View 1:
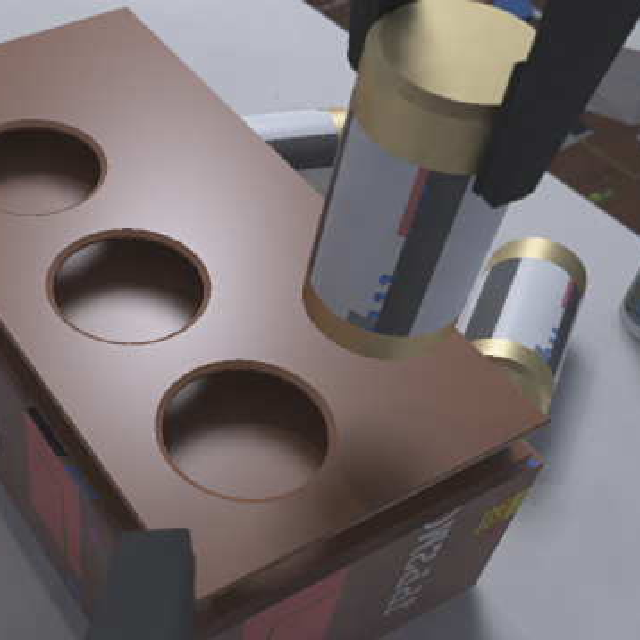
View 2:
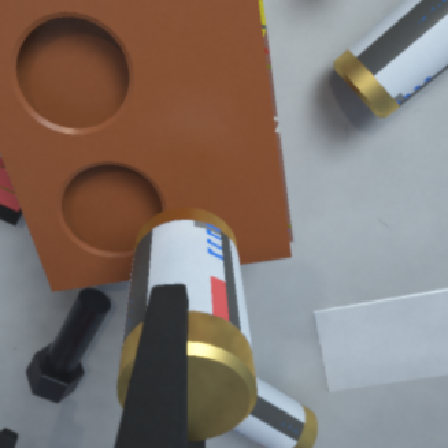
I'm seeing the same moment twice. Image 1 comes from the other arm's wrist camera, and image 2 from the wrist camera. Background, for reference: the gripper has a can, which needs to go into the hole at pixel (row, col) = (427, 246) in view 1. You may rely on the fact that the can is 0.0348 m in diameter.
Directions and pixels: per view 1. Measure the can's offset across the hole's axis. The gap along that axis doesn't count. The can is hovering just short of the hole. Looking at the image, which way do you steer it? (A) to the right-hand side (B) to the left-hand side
B
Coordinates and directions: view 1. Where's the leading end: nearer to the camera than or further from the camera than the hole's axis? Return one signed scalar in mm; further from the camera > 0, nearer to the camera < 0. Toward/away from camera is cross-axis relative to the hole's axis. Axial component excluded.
18.9
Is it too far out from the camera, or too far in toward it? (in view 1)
Too far out from the camera, 18.9 mm.
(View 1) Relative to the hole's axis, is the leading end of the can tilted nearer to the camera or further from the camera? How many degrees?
further, 1 degree
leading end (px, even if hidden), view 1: [377, 307]
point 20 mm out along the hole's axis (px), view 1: [256, 372]
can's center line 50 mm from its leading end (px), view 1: [442, 120]
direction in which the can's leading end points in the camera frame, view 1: [-0.06, 0.56, 0.82]
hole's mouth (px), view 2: [111, 211]
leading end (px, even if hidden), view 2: [185, 247]
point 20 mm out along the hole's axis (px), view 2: [104, 238]
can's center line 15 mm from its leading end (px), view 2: [185, 274]
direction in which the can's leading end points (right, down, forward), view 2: [0.04, -0.50, 0.87]
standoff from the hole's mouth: 28.8 mm
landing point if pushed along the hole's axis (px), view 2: [186, 206]
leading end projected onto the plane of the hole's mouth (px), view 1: [352, 391]
